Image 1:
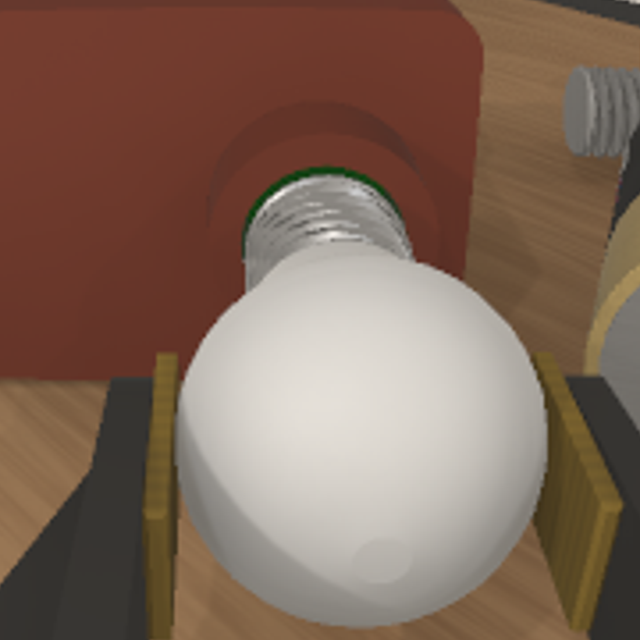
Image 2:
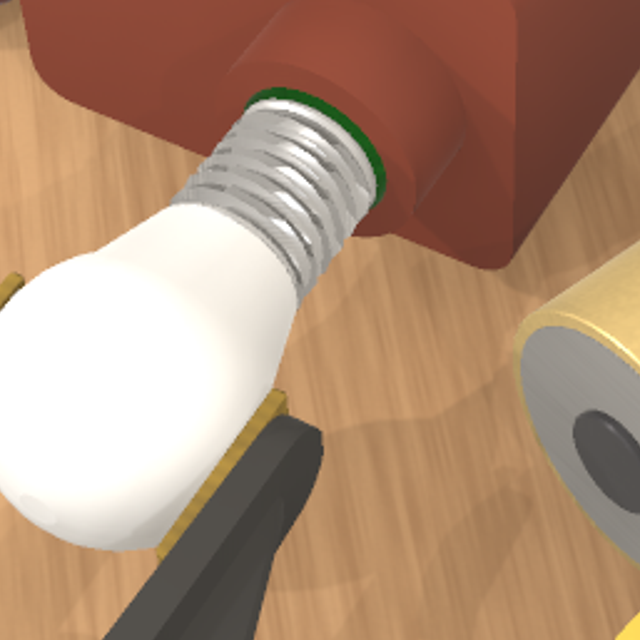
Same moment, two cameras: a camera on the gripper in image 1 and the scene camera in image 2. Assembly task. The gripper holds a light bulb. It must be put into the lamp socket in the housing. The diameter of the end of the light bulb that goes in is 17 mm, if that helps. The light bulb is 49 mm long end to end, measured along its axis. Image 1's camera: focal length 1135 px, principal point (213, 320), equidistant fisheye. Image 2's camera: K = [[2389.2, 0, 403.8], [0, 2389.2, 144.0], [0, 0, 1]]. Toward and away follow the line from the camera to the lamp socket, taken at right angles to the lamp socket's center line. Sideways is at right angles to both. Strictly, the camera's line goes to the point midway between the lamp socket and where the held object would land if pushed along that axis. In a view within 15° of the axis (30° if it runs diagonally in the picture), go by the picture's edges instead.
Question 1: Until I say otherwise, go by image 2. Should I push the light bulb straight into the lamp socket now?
Yes. It's lined up and straight, so slide it straight in.

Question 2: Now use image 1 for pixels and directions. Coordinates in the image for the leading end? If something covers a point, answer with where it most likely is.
(324, 246)

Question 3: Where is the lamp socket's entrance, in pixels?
(324, 243)

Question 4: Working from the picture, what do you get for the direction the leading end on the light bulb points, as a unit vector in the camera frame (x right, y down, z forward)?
[0.01, -0.48, 0.88]

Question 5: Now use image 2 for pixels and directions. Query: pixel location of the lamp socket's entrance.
(313, 151)

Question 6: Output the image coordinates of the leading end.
(310, 155)

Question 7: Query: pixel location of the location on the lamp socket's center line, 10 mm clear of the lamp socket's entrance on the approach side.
(264, 215)

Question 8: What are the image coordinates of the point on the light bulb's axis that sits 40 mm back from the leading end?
(95, 434)

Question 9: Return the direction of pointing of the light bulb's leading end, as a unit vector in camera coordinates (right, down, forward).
[0.48, -0.65, 0.58]

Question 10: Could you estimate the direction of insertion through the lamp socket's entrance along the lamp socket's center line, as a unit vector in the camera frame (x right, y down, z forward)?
[0.48, -0.65, 0.58]

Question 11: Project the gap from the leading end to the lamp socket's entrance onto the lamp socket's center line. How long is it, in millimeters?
0.7 mm

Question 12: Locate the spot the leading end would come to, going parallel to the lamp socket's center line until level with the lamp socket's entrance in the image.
(314, 151)

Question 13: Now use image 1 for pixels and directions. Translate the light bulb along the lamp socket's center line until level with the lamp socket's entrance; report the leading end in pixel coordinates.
(324, 243)
